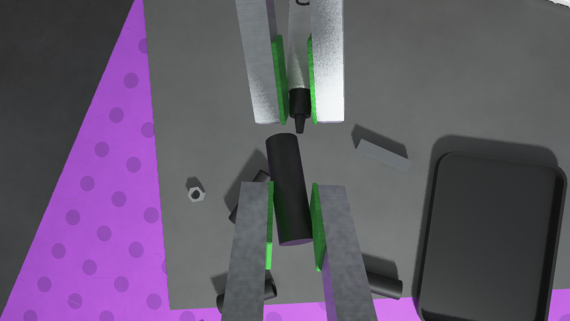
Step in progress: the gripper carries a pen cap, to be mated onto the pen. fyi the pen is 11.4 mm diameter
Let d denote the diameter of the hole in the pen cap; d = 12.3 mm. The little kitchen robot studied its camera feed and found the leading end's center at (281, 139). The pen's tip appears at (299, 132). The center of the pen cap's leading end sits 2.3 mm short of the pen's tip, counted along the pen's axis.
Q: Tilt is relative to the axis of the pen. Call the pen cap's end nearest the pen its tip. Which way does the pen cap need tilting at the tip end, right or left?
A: Right
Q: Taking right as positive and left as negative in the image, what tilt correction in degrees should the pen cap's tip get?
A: 10°
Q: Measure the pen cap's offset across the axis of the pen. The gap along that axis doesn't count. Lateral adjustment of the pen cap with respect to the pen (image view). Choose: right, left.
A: Right
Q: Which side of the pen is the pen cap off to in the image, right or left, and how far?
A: Left, 8.8 mm
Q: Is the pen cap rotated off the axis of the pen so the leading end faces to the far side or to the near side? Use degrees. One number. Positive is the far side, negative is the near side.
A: 13
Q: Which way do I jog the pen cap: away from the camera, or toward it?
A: toward
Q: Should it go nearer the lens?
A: Yes
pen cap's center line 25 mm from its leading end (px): (288, 187)
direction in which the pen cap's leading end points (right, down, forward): [-0.14, -0.92, 0.36]
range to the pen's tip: 16.8 cm
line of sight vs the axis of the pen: 77°
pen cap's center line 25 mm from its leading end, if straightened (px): (279, 190)
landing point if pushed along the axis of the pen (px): (281, 135)
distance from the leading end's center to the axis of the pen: 10.9 mm
